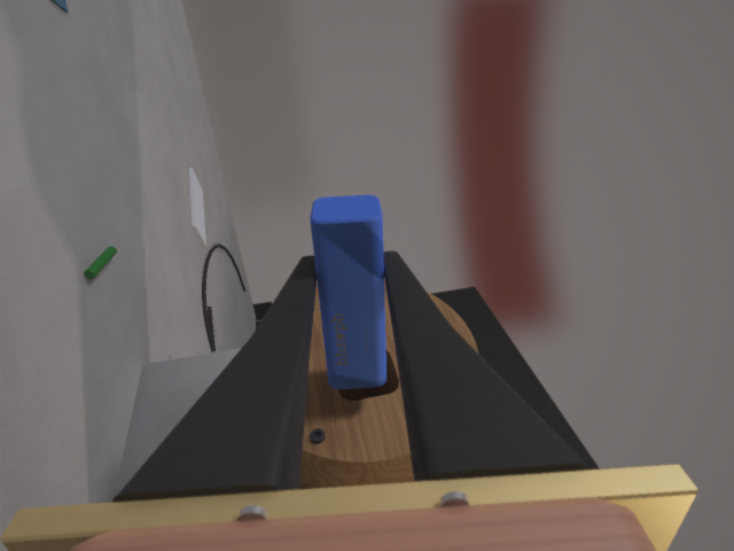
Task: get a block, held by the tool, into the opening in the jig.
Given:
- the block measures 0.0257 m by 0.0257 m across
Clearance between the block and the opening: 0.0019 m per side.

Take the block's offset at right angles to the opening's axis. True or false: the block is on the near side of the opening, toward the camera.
True
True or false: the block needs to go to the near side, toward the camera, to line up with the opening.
False
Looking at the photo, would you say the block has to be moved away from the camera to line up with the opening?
Yes
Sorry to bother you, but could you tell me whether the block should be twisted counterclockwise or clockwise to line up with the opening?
Counterclockwise
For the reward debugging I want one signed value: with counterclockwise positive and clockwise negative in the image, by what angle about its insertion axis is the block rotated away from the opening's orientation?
-9°
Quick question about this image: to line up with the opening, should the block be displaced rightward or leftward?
It should be displaced rightward.
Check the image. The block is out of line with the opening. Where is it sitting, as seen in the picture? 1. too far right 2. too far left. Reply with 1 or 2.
2
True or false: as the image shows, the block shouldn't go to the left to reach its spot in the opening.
True
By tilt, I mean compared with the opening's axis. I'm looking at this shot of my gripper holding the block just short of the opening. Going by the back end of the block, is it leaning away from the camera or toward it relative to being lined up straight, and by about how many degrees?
Away from the camera, 10°
